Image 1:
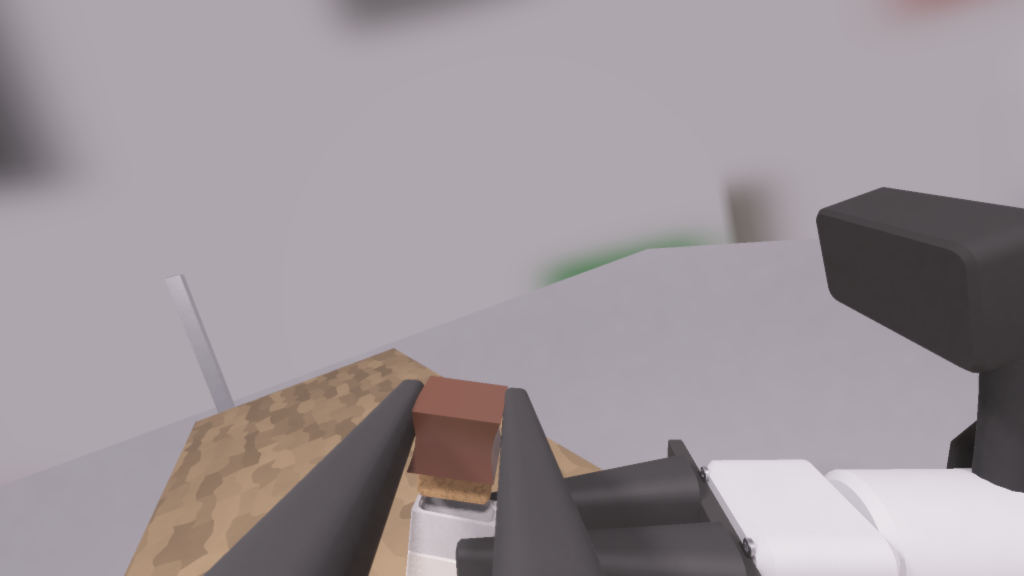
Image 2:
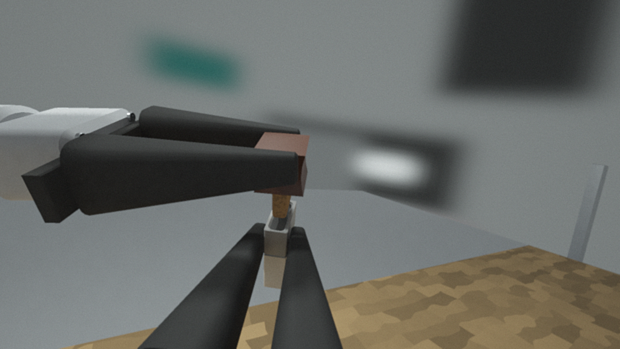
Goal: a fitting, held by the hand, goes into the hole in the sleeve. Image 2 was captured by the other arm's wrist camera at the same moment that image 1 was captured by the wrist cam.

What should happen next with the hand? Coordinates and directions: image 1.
Twist the fitting 3° clockwise, as seen from its rear end. Move the fitting 1.9 mm to the right. Then slide it straight in.

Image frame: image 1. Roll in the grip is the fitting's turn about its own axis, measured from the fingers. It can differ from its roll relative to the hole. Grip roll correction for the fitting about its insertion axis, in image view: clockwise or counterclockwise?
counterclockwise

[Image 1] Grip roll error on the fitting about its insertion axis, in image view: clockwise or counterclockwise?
clockwise
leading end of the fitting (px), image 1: (454, 492)
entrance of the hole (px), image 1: (458, 506)
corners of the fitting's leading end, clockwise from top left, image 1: (422, 480), (489, 490), (487, 505), (417, 494)
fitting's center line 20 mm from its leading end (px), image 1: (458, 439)
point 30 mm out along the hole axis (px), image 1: (467, 425)
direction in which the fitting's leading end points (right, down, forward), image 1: [-0.11, 0.96, 0.27]
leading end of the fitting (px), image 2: (282, 204)
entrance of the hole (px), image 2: (281, 214)
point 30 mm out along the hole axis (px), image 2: (283, 163)
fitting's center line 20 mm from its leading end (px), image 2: (283, 170)
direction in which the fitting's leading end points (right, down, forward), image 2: [-0.06, 0.88, 0.47]
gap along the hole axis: 4.9 mm
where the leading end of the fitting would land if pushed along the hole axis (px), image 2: (282, 212)
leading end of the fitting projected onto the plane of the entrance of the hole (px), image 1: (452, 505)
